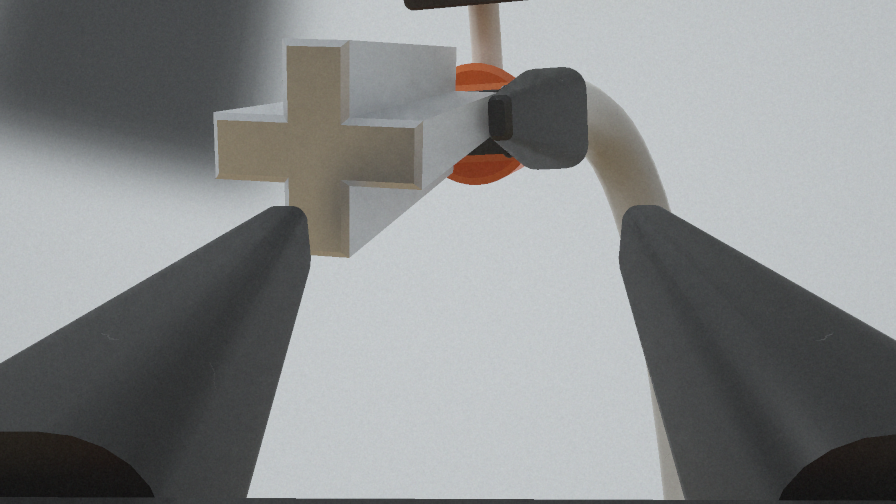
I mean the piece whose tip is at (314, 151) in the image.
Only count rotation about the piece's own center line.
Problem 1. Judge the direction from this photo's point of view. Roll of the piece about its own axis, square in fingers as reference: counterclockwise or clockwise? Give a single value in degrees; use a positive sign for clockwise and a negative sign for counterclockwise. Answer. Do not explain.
5
